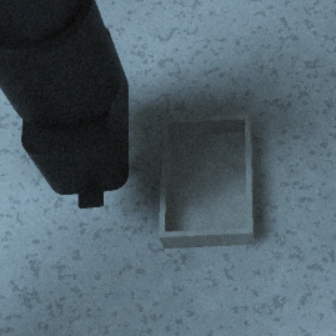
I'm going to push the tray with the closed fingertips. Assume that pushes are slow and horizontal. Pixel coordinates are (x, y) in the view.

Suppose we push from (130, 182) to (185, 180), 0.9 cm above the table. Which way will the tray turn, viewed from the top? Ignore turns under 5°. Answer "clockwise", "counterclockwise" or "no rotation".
no rotation
